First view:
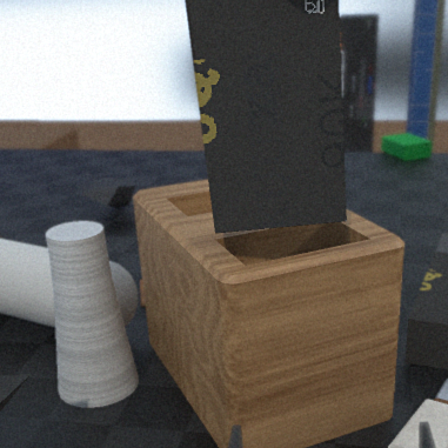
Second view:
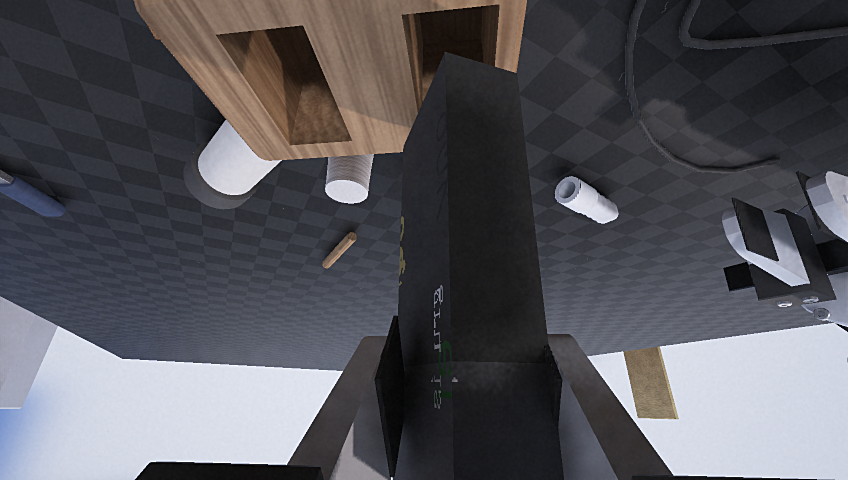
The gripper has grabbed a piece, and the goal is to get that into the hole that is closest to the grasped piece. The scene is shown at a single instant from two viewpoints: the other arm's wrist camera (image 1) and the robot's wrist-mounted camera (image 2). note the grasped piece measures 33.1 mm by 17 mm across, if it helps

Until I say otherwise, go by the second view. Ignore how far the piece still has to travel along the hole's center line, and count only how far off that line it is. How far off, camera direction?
3.4 mm too far from the camera.
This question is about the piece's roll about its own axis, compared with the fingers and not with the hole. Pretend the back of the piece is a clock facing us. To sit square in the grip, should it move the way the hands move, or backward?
It should move backward, 25°.
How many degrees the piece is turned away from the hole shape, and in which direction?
25° clockwise
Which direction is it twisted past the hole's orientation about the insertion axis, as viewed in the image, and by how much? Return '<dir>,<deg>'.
clockwise,25
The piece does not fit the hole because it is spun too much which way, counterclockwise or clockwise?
clockwise
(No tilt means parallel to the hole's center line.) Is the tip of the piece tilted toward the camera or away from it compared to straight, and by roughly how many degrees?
Toward the camera, 4°
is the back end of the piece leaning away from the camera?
yes
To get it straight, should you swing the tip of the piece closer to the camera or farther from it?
farther
